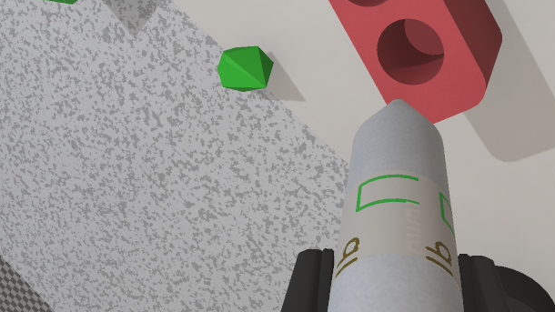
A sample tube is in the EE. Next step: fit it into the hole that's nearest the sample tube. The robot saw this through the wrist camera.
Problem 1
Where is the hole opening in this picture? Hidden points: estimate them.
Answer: [409, 52]
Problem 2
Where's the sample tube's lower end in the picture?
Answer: [398, 107]
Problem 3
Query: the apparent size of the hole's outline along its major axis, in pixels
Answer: 69
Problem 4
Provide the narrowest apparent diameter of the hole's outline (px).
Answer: 64
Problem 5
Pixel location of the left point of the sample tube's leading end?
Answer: [388, 107]
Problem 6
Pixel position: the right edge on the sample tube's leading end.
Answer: [408, 107]
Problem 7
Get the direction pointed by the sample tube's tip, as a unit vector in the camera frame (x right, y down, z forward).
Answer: [0.07, -0.41, 0.91]
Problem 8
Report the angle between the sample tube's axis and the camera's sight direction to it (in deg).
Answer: 30.2
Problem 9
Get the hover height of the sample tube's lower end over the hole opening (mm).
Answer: 38
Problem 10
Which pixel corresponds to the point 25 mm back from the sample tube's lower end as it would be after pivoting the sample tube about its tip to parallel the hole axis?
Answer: [369, 147]
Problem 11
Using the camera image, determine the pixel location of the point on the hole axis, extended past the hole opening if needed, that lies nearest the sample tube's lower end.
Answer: [375, 90]
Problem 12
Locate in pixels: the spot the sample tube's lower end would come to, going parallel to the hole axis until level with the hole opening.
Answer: [428, 66]
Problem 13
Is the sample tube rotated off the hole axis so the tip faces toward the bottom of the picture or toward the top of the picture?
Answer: Up
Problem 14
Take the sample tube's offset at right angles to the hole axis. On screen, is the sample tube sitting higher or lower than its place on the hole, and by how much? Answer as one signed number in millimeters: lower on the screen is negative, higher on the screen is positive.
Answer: -4 mm
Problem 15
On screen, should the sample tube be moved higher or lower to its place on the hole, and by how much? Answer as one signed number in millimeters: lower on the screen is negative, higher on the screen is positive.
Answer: +4 mm
